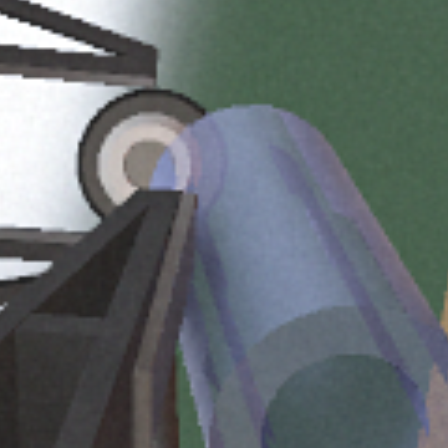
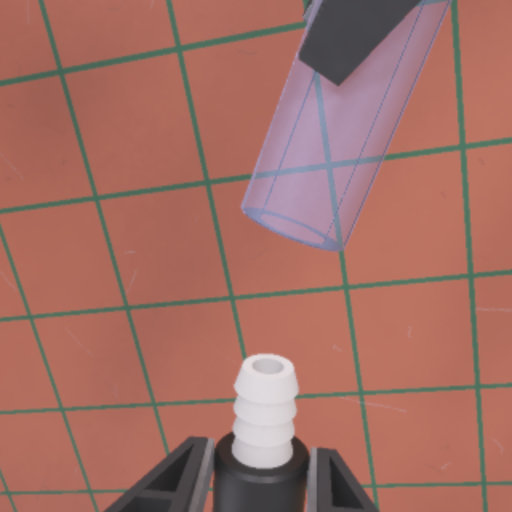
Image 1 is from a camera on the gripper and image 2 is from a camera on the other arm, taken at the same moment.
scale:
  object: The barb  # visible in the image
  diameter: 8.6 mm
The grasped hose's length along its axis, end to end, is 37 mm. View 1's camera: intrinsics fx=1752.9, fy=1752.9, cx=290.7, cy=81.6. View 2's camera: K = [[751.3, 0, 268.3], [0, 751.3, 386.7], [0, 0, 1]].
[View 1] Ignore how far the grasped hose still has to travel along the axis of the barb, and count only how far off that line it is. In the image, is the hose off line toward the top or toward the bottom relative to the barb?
Toward the bottom

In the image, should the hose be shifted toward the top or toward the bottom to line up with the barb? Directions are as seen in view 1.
Toward the top

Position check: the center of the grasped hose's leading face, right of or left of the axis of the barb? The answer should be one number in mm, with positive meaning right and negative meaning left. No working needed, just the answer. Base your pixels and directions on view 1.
7.3

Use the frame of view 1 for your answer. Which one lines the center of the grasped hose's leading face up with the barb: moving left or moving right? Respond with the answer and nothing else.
left

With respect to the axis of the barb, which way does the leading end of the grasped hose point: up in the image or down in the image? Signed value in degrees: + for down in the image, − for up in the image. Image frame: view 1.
-18

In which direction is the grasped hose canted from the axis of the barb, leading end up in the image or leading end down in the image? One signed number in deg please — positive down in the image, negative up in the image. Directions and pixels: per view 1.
-18

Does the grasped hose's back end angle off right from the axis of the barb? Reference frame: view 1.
yes

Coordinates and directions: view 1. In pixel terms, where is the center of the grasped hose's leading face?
[247, 199]

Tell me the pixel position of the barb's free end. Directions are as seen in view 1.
[149, 165]

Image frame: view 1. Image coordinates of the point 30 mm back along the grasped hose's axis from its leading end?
[322, 377]

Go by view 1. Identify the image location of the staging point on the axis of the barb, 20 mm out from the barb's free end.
[144, 168]

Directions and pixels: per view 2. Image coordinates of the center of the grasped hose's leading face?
[292, 228]

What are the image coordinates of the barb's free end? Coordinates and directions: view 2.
[268, 366]

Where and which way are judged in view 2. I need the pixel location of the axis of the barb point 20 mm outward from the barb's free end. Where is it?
[278, 218]

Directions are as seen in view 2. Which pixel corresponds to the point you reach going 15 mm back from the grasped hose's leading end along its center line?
[338, 113]

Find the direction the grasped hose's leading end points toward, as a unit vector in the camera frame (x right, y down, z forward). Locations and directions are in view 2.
[-0.36, 0.85, 0.38]

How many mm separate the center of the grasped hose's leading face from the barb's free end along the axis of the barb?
16.3 mm

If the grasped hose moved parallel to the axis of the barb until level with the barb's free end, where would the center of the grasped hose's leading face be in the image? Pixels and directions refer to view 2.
[283, 341]

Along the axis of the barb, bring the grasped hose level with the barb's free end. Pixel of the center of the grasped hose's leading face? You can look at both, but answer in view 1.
[239, 193]

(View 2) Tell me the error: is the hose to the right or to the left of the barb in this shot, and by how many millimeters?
To the right, 1.9 millimeters

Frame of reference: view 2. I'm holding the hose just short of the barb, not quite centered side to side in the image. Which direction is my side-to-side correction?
Leftward.
